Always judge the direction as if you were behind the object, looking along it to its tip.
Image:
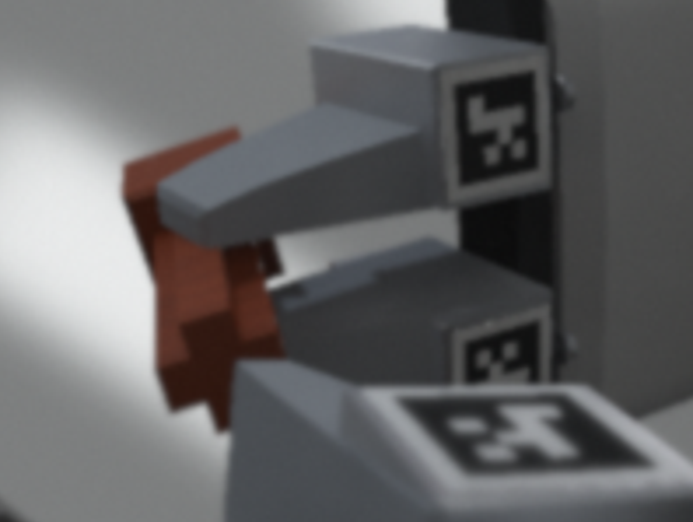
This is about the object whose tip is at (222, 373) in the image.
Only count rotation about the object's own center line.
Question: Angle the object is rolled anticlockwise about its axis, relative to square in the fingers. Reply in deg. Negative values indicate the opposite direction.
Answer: -12
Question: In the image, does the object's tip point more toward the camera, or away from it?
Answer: Toward
